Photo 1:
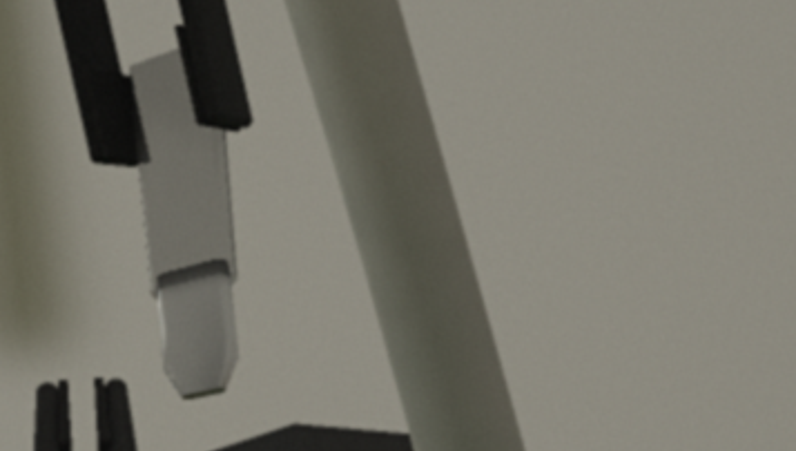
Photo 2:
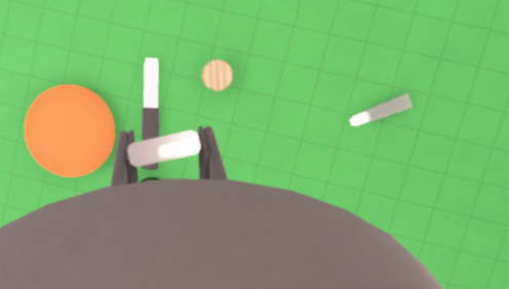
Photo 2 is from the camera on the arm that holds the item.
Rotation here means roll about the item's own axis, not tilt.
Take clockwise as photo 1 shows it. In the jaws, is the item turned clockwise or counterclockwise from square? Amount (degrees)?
Clockwise, 9°
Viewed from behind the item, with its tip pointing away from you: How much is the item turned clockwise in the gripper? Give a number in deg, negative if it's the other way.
-9
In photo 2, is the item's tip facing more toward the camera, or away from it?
Away
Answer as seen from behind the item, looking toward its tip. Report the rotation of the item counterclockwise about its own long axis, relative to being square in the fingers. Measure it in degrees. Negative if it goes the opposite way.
9
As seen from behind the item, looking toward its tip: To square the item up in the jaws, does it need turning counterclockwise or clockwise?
Clockwise
